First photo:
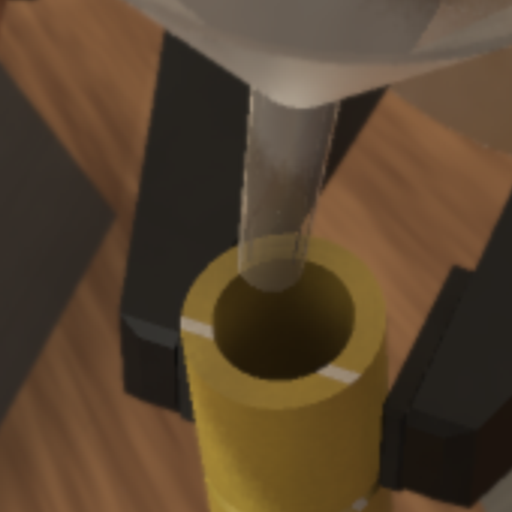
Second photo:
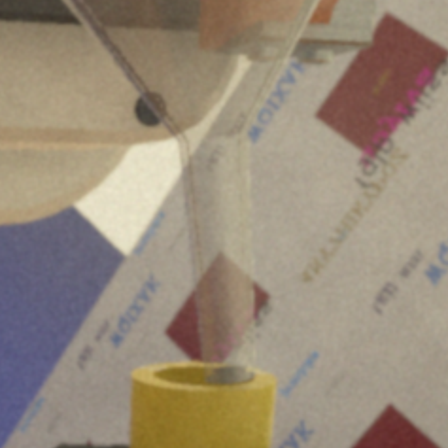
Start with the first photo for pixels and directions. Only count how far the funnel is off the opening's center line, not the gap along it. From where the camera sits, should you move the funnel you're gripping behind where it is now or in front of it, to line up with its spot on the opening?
In front
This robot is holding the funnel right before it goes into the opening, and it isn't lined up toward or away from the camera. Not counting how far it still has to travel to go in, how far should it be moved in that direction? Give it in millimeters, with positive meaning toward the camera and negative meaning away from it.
+4.9 mm
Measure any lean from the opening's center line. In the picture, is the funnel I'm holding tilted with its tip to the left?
Yes
